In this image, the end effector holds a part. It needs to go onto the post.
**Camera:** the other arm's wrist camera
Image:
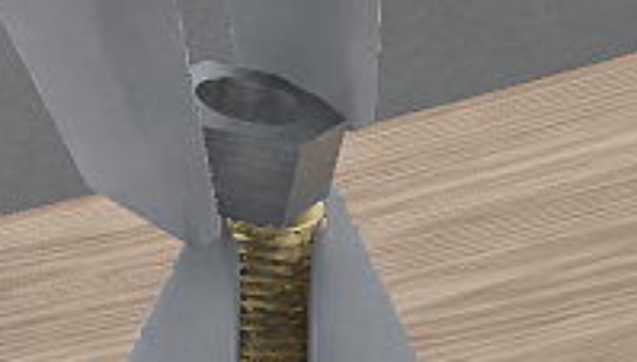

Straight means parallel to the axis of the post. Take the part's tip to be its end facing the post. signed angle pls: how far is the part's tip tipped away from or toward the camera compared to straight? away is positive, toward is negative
-7°

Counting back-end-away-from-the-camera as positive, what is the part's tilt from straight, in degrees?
7 degrees

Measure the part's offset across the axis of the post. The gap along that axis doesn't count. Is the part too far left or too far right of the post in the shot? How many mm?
Left, 4.2 mm

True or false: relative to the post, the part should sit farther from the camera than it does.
True

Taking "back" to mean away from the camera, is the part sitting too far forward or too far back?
too far forward

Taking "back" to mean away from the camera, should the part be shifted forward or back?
back

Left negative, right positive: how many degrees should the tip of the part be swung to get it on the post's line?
12°

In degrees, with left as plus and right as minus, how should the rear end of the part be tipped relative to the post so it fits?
+12°

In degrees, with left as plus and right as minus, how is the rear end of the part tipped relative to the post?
-12°
